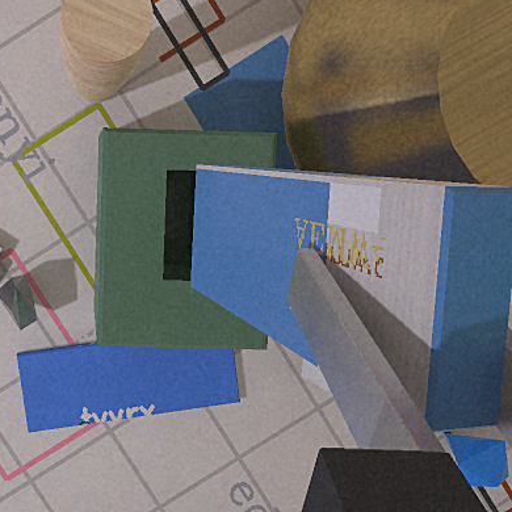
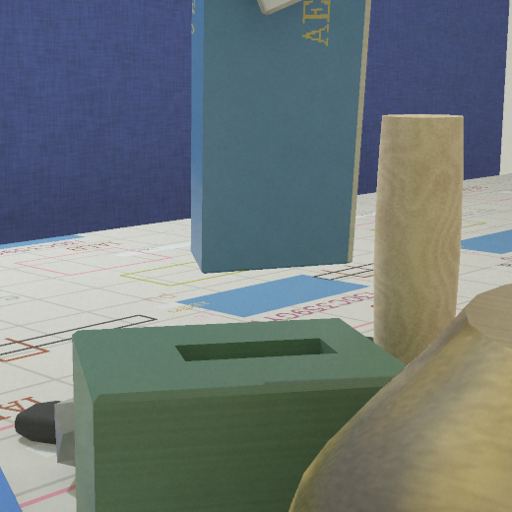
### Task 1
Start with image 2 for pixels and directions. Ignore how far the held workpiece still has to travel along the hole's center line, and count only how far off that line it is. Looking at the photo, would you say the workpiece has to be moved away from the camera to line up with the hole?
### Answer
Yes

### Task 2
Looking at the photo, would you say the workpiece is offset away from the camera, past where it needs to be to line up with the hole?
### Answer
No

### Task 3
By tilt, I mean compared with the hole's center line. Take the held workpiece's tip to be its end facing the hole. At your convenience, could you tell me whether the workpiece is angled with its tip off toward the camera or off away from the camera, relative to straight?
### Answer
Away

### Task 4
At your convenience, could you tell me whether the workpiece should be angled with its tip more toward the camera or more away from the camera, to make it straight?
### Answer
Toward

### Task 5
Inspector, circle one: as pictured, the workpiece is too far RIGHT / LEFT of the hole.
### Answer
Right

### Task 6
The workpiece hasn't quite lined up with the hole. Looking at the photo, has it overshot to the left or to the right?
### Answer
It has overshot to the right.

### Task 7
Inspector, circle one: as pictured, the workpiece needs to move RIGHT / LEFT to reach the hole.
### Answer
Left
